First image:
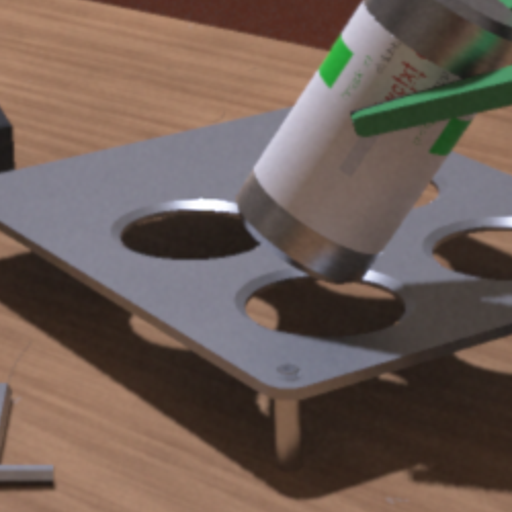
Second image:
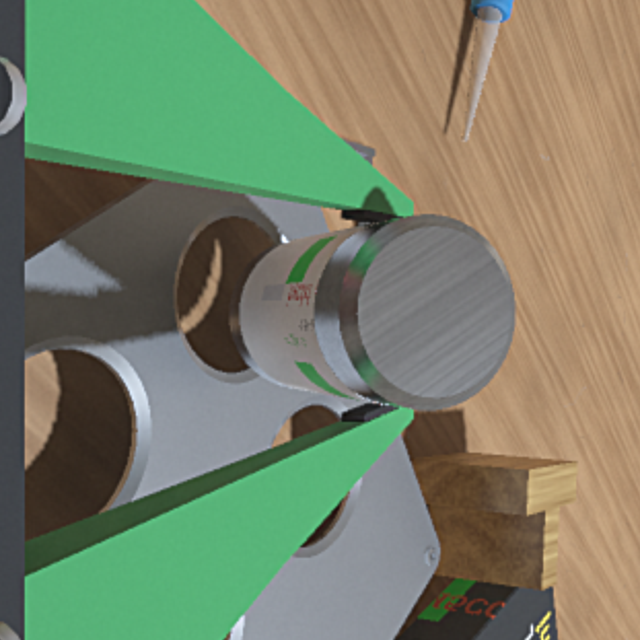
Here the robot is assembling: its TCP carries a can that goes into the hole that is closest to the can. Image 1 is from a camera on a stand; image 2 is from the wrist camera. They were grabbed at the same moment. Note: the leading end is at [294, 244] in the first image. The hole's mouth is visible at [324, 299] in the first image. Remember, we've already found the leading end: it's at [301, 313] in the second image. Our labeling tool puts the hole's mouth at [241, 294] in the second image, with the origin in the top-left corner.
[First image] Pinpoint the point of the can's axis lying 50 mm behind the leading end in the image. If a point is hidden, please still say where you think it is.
[437, 30]
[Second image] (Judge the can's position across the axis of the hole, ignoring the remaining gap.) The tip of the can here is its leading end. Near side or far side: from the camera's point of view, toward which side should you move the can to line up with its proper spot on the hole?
Near side
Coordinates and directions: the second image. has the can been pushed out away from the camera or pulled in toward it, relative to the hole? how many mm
pushed out away from the camera, 5.5 mm
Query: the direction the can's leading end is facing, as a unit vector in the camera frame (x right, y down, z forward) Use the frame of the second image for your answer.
[-0.55, 0.04, 0.83]
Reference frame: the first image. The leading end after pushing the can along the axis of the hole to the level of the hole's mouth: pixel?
[294, 293]
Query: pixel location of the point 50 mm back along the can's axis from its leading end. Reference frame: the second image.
[410, 312]
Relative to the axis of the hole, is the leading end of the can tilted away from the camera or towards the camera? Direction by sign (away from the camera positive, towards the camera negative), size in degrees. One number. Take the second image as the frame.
32.2
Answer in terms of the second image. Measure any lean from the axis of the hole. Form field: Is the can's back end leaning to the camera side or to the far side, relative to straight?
The back end leans 32.2° to the camera side.
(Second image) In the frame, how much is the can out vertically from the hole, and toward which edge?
3.6 mm, toward the bottom edge
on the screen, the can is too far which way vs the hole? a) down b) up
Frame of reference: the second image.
a
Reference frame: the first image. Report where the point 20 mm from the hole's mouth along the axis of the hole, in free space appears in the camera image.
[324, 202]
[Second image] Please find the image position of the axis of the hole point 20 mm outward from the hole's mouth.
[324, 295]
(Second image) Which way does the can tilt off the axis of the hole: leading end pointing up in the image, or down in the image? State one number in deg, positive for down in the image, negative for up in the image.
1.0
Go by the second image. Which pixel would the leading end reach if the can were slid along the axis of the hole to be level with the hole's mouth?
[260, 312]
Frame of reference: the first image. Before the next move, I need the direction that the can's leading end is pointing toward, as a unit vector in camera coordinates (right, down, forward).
[-0.49, 0.81, 0.31]
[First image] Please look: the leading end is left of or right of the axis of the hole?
Left
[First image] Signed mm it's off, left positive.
5.7 mm
